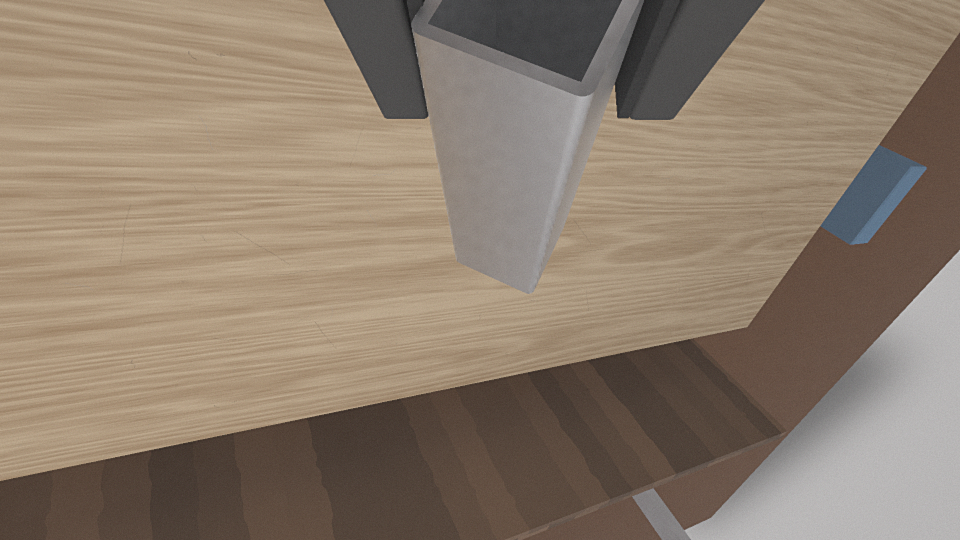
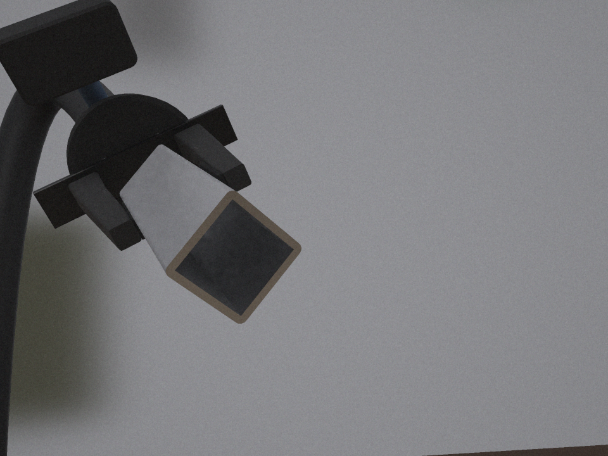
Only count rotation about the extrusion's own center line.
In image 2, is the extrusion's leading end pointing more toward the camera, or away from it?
toward

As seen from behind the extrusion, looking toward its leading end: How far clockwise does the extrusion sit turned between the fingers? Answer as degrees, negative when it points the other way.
24.9

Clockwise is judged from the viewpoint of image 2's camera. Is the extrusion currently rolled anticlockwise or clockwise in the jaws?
anticlockwise

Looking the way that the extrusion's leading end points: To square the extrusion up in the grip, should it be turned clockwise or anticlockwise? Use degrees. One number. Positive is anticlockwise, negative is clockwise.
24.9

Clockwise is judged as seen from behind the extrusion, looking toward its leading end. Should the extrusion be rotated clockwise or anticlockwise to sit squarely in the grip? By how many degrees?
anticlockwise, 24.9°
